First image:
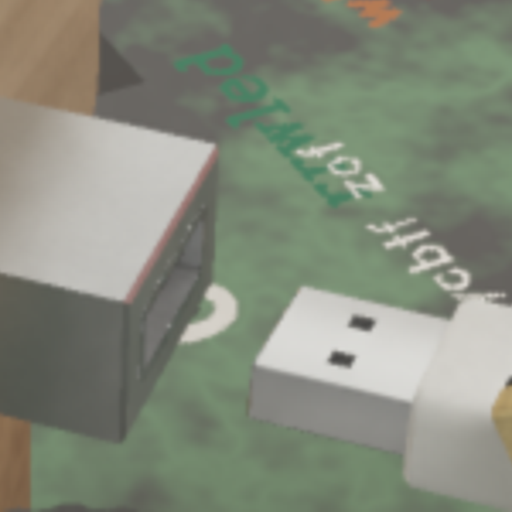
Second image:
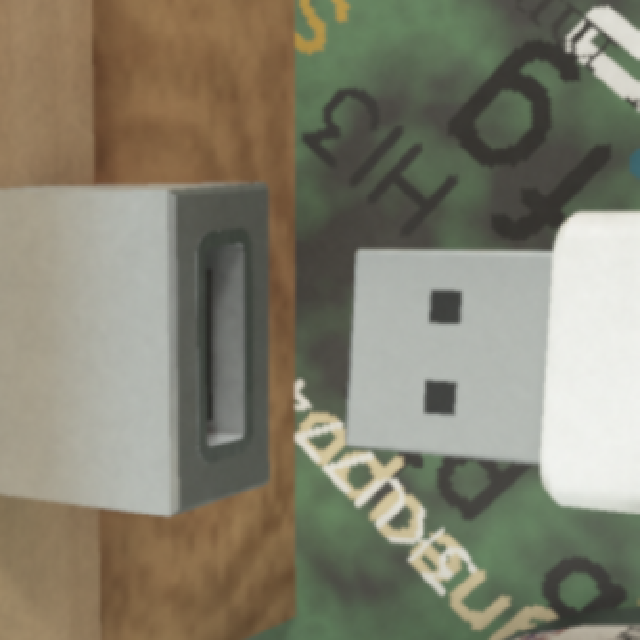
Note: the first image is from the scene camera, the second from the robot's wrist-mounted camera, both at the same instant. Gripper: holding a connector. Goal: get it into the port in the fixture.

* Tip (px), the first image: (273, 350)
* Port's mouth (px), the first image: (173, 292)
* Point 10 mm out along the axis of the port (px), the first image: (305, 323)
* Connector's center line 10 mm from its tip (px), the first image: (407, 382)
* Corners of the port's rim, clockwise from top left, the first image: (202, 216), (200, 270), (143, 371), (145, 314)
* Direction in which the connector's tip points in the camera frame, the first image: [-0.95, -0.18, 0.26]
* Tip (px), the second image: (364, 348)
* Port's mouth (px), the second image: (225, 344)
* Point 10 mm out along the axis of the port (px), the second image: (379, 352)
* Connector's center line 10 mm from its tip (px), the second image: (533, 357)
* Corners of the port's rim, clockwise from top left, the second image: (204, 248), (243, 243), (244, 436), (206, 447)
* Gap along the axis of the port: 7.7 mm
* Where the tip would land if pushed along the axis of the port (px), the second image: (247, 342)
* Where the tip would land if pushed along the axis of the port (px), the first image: (171, 326)
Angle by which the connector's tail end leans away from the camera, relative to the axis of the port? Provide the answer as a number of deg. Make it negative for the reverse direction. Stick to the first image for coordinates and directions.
0
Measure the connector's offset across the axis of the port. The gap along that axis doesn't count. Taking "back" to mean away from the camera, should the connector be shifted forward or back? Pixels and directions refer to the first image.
forward
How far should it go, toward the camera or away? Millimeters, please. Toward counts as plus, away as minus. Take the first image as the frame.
+1.7 mm
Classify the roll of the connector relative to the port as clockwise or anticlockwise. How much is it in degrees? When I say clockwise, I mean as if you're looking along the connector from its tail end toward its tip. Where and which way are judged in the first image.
Clockwise, 7 degrees
